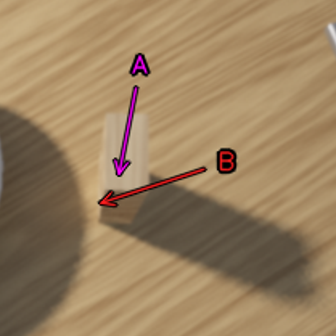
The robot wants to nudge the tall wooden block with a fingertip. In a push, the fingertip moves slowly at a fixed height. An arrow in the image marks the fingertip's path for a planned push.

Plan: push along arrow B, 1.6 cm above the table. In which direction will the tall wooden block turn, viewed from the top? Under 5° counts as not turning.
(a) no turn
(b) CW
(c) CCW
b
